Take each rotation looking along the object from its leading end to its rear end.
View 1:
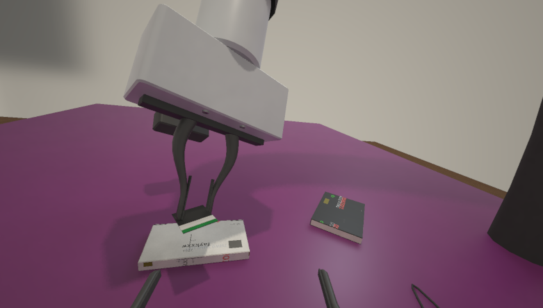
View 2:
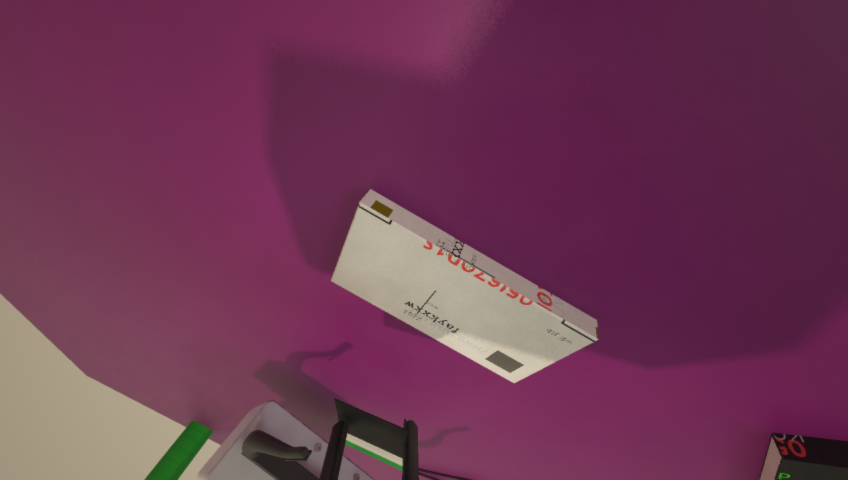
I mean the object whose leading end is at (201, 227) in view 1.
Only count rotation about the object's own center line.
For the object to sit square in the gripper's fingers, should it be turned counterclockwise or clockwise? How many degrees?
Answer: Clockwise, 22°
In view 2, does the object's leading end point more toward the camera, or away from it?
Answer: Away
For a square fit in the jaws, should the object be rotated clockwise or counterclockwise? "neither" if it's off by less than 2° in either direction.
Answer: Clockwise
